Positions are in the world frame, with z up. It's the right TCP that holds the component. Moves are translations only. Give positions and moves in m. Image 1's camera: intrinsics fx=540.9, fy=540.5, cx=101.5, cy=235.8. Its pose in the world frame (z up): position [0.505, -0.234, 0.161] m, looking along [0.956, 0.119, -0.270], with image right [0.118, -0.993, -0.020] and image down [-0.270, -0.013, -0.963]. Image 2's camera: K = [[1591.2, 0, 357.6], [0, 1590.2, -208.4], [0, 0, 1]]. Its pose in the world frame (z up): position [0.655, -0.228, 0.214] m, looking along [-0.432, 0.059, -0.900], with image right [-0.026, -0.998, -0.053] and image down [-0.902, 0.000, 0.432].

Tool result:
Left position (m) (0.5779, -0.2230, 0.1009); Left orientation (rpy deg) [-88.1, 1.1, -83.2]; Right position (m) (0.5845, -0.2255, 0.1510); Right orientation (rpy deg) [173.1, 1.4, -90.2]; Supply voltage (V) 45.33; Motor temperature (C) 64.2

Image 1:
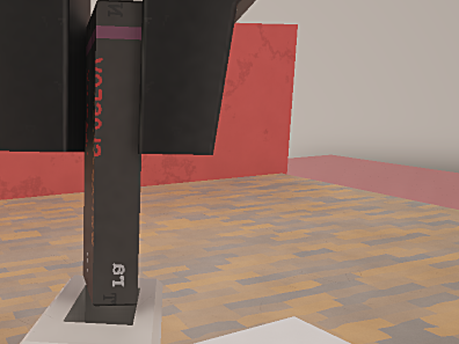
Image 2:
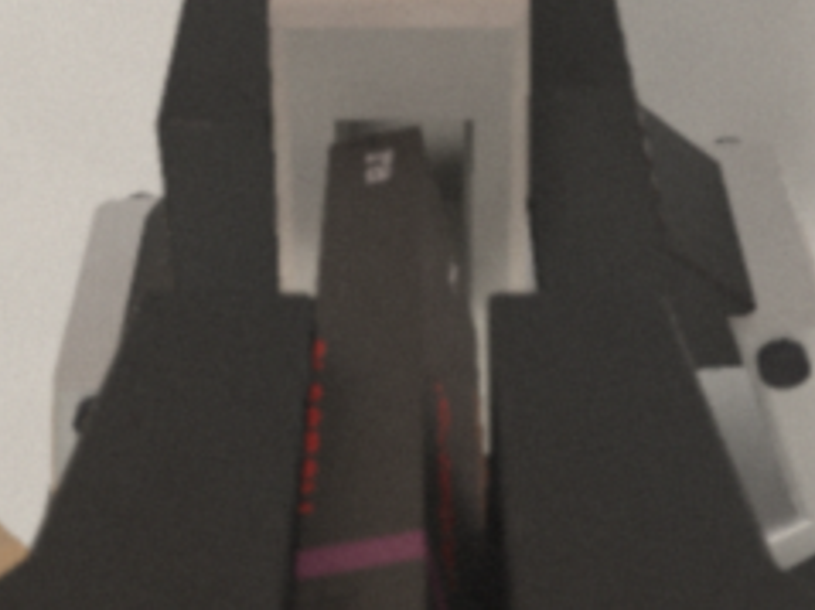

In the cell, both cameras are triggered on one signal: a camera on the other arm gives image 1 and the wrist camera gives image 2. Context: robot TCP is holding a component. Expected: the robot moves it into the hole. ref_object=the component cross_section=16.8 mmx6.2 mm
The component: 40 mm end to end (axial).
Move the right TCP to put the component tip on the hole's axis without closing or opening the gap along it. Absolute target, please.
(0.5827, -0.2255, 0.1512)
